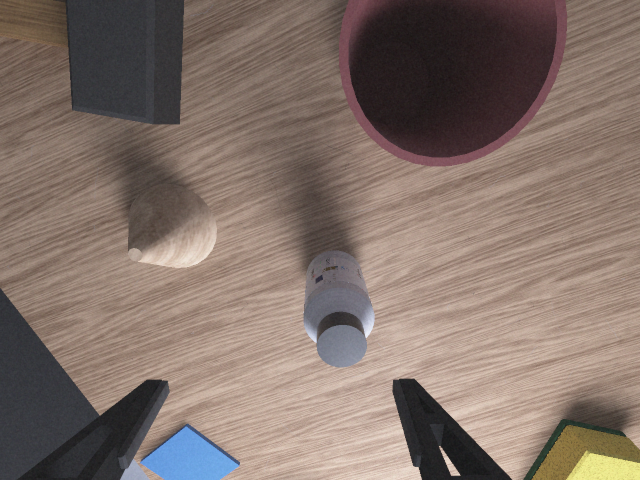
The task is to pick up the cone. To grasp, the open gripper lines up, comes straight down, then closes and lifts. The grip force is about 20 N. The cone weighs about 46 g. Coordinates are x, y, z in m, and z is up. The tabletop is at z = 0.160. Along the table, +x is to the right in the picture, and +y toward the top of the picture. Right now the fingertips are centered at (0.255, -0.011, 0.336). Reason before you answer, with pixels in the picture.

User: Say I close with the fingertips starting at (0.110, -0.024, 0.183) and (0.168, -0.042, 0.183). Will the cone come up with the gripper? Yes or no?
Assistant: Open fingertips: (98, 244) and (184, 268)
Their height above the table: 0.023 m
Way in: clear.
The fingers overlap it by 0.010 m from their tips.
They only catch its edge, so the first finger pushes it aside.
Answer: No
